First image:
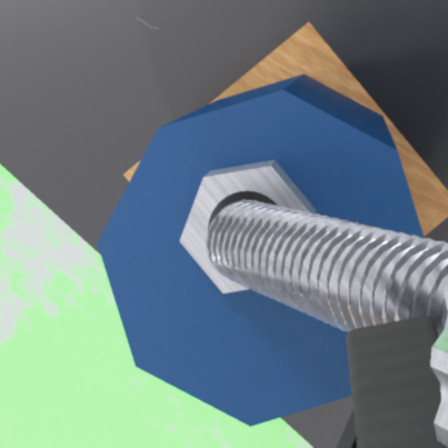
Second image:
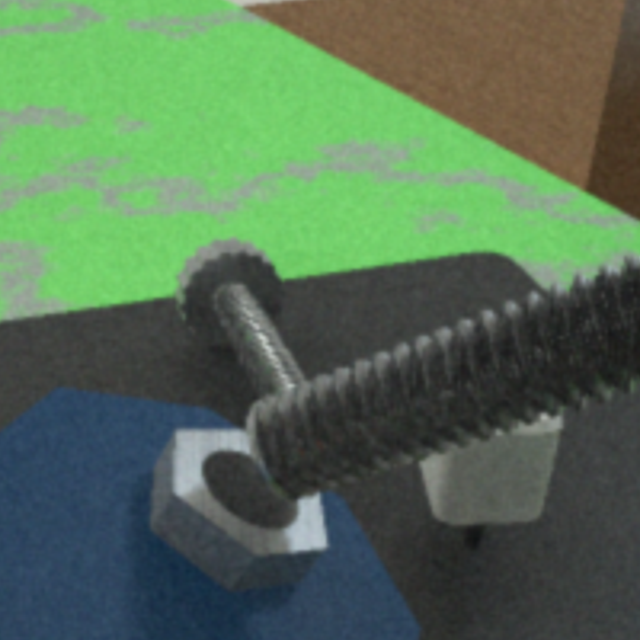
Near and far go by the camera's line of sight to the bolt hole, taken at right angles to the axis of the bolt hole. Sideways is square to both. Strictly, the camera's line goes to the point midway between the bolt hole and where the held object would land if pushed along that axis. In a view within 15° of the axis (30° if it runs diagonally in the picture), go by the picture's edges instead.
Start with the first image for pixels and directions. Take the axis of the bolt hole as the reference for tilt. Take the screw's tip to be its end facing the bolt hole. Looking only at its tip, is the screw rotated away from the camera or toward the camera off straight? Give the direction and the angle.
Away from the camera, 21°
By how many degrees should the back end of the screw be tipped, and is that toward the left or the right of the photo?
24°, toward the left.
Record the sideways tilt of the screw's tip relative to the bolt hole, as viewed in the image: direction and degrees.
Left, 24°
